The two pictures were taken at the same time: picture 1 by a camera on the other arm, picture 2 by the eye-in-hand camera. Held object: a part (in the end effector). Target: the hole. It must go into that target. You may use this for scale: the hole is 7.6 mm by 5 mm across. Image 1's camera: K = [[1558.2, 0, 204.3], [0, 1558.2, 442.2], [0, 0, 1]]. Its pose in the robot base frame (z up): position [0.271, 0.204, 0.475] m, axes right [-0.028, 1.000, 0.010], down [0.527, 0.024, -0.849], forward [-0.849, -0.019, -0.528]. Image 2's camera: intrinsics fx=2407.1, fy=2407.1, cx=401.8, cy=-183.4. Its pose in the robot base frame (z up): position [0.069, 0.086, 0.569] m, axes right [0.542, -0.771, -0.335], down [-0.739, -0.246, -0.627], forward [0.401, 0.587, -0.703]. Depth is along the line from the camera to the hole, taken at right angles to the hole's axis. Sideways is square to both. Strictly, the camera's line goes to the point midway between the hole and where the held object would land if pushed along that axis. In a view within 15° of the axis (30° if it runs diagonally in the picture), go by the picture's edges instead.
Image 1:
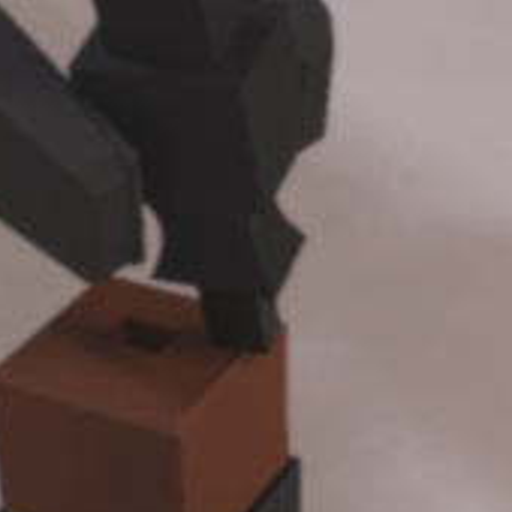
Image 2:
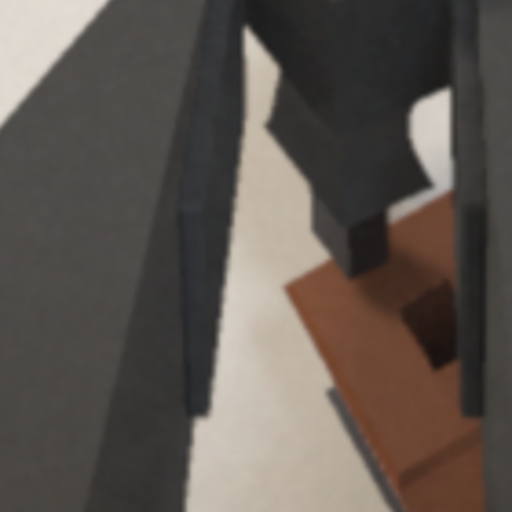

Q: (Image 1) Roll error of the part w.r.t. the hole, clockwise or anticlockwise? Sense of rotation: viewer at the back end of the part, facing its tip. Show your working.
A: Across its tip, its midline runs from (218, 332) to (275, 342)
Matched to the hole, that would run from (219, 330) to (274, 345)
So it's rolled about 6° anticlockwise
Final answer: Anticlockwise

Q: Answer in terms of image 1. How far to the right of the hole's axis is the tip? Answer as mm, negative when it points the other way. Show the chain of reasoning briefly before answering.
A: Tip at (246, 337), hole at (140, 334)
Gap along the axis ≈ 0.8 mm
Pushed straight in, it lands at (246, 343)
Its miss has a component of 105.6 px to the right
Scale that way ≈ 9.28 px/mm
Offset = 105.6 / 9.28 = 11.4 mm
Final answer: 11.4

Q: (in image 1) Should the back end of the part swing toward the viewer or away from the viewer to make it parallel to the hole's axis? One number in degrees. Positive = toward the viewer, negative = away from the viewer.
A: -14

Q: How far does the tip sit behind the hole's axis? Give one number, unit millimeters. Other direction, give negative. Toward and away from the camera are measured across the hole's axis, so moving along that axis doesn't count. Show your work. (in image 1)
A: Image 1: tip at (246, 337), hole at (140, 334)
Image 2: tip at (349, 248), hole at (441, 324)
Let g be the gap along the axis, d the offset away from image 1's camera, and s the offset to the right in image 1
s ≈ 11.4 mm
In image 1 it looks -1.2 mm out along the axis: 0.84 g + 0.54 d - 0.02 s = -1.2
In image 2 it looks 9.4 mm out along the axis: 0.57 g - 0.5 d + 0.65 s = 9.4
Solving: g = 0.8 mm, d = -3.1 mm
Final answer: -3.1

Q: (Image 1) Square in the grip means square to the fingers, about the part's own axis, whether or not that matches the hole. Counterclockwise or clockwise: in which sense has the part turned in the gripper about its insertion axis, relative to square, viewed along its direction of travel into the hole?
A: Counterclockwise

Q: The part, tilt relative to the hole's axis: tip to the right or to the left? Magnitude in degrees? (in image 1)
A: 9 deg right

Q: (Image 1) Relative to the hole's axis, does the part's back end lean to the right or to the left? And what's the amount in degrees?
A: 9 deg left
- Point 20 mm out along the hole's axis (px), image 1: (128, 166)
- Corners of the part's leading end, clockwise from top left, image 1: (224, 318), (282, 328), (269, 356), (211, 346)
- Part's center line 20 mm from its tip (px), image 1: (214, 198)
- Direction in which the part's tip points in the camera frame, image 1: [0.18, 0.62, 0.76]
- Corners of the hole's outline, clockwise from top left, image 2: (396, 307), (446, 278), (486, 341), (435, 371)
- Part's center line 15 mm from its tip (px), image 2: (347, 130)
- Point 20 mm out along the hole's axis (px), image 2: (380, 192)
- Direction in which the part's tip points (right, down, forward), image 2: [0.00, 0.78, 0.63]
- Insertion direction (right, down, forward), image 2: [0.25, 0.68, 0.69]
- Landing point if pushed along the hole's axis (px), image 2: (352, 253)
